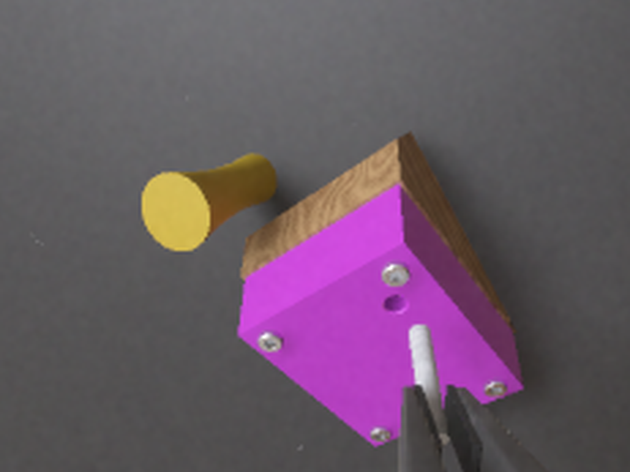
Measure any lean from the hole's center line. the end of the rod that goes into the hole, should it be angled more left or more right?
right

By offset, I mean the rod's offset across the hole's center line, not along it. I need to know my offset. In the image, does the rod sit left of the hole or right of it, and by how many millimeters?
Right of it, 4.7 mm
